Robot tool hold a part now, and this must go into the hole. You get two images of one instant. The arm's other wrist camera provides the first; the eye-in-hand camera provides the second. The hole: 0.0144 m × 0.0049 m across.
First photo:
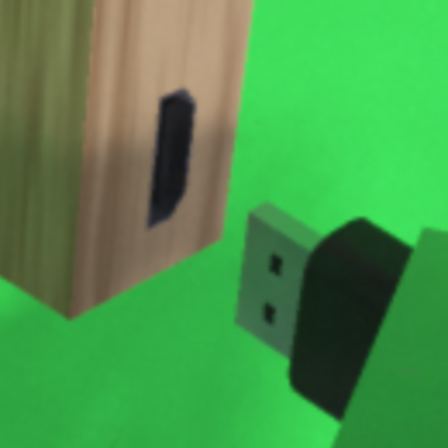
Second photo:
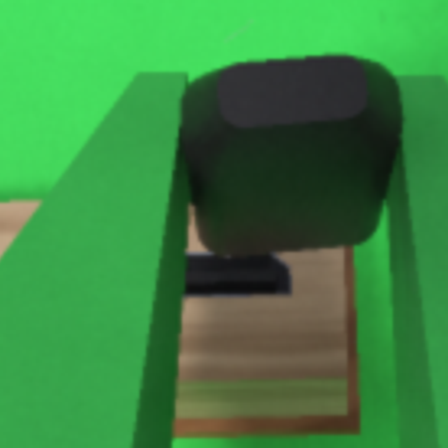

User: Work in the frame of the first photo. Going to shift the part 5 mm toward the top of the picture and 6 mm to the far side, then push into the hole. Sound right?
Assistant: No. That move goes the wrong way. Tilt the part's back end 2.8 deg toward the top of the picture, pivoting on its tip. Turn it 4.3 deg clockwise, as seen from its back end. Move the part 5 mm toward the top of the picture and 6 mm to the near side. Then slide it straight in.
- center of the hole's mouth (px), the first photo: (172, 156)
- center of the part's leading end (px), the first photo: (255, 258)
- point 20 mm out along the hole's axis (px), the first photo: (333, 246)
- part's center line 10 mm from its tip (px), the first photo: (332, 308)
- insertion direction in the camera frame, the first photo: [-0.81, -0.44, 0.39]
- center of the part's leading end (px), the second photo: (286, 233)
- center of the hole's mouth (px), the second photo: (227, 274)
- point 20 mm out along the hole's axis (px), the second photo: (216, 224)
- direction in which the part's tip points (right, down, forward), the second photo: [-0.01, 0.37, 0.93]
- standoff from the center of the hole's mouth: 10 mm
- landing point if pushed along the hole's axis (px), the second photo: (288, 258)
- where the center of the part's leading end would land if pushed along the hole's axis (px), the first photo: (176, 213)
